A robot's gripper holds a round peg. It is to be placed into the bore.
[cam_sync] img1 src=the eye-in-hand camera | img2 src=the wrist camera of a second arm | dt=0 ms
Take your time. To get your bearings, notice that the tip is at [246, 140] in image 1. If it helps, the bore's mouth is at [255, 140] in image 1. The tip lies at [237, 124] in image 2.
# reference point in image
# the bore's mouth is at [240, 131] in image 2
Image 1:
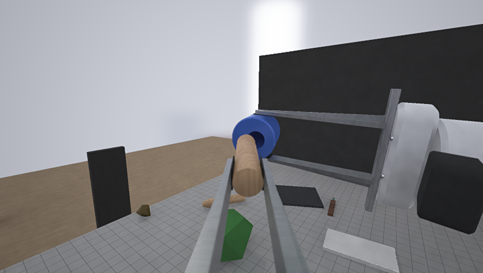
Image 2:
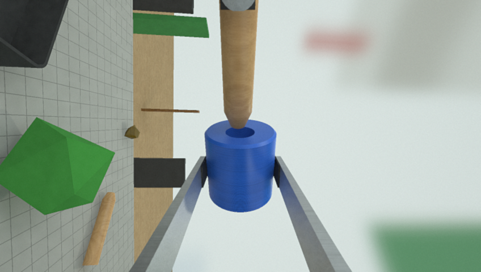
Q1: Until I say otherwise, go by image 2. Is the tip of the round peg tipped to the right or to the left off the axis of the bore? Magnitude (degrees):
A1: 1 deg left

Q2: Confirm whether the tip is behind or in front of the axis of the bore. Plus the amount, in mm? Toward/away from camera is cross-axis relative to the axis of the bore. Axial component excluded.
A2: 9.7 mm behind

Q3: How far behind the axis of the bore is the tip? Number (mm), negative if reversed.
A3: 9.7

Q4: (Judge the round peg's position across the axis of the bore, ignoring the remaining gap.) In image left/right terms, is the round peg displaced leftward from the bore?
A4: Yes

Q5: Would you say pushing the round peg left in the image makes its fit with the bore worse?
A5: Yes

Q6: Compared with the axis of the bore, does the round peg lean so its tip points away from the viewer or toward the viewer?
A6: Away

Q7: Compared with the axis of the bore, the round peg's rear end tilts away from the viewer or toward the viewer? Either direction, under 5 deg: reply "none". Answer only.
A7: Toward

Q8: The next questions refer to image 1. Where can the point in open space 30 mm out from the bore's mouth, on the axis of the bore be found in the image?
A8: [248, 148]

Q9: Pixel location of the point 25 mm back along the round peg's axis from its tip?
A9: [246, 147]

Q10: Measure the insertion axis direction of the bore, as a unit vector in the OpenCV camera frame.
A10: [0.27, -0.22, 0.94]

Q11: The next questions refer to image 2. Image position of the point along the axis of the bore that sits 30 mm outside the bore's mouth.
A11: [240, 83]

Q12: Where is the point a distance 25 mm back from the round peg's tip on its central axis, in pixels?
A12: [238, 89]

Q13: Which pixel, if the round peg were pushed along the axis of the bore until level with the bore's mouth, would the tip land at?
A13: [237, 126]

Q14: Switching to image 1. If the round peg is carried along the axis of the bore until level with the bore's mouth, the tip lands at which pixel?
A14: [246, 140]
